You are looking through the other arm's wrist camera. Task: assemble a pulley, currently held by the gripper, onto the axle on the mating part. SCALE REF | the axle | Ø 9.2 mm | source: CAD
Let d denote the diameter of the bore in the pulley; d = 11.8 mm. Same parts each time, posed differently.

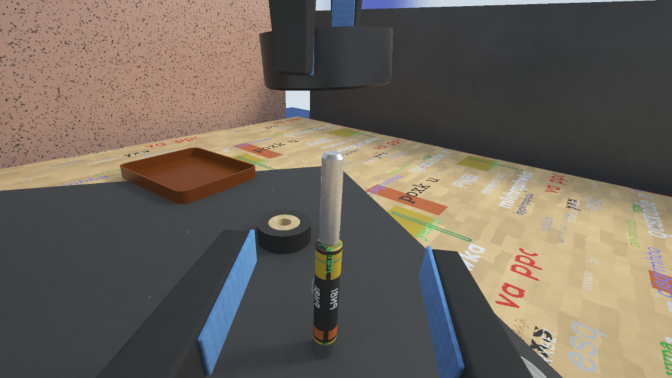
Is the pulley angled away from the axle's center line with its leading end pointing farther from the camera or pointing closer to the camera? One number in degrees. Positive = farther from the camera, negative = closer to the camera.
-1
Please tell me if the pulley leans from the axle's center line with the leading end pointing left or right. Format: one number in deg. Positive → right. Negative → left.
5
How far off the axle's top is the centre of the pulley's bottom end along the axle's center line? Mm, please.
27.1 mm

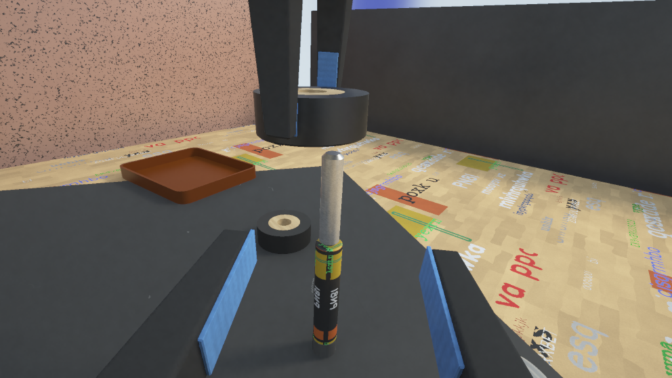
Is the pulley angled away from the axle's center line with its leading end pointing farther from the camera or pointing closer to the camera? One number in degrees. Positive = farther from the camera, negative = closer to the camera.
-1
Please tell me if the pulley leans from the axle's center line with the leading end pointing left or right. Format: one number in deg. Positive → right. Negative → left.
1
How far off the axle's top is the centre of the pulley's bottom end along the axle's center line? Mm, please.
6.8 mm
